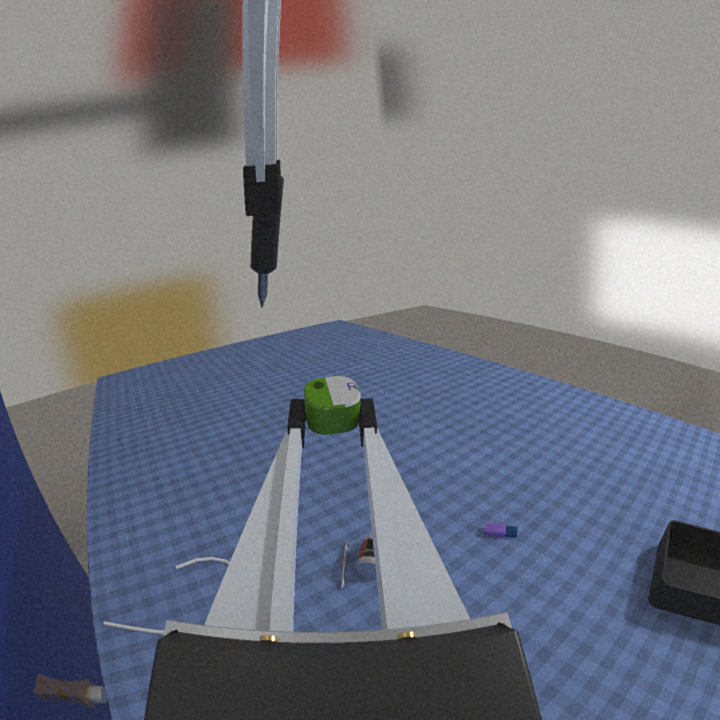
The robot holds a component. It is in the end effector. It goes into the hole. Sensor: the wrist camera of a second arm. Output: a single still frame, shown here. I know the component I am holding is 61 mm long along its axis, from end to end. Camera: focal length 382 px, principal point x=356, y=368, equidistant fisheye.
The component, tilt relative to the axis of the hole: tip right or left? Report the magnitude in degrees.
Left, 6°
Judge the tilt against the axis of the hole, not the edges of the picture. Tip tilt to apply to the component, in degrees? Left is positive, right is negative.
-6°
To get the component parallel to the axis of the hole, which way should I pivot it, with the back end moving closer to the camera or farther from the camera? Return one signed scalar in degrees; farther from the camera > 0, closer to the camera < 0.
1
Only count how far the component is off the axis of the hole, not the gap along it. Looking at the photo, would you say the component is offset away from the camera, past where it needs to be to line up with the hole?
Yes
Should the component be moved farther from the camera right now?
No
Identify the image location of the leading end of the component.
x=261, y=307
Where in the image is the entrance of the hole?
x=318, y=385
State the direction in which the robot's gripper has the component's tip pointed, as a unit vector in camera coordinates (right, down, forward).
[-0.15, 0.82, 0.56]
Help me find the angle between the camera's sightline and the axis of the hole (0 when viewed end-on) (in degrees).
53°
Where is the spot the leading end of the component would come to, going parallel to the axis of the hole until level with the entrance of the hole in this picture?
x=267, y=362
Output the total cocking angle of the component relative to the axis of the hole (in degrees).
6°
